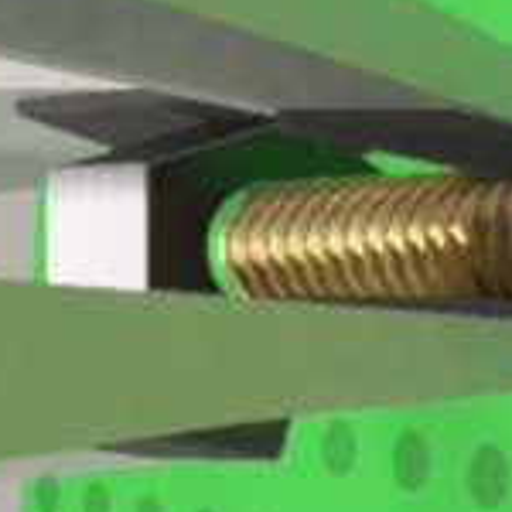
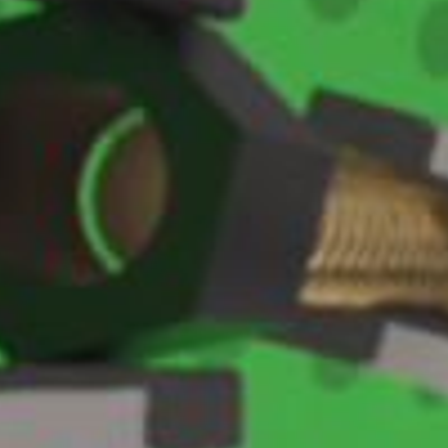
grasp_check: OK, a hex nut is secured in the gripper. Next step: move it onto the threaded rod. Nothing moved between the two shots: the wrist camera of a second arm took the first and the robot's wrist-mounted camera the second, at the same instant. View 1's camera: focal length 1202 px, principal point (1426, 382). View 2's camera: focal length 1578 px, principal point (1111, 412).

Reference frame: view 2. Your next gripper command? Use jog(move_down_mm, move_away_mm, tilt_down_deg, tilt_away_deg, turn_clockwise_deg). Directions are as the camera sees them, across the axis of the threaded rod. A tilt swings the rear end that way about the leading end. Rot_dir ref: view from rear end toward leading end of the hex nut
jog(0.1, 0.1, 0, 0, 0)
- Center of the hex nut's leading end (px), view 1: (303, 255)
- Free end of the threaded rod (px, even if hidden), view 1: (305, 255)
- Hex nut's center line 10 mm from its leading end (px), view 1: (233, 257)
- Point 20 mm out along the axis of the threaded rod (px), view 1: (168, 260)
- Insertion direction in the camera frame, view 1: [0.97, 0.00, -0.24]
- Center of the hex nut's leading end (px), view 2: (175, 198)
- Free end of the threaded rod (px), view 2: (175, 199)
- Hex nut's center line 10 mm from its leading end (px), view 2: (93, 184)
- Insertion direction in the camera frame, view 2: [0.04, -0.02, 1.00]
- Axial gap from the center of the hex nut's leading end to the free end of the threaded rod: 0.2 mm
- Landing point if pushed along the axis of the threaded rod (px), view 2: (176, 199)
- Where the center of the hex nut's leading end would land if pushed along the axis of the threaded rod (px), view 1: (304, 255)
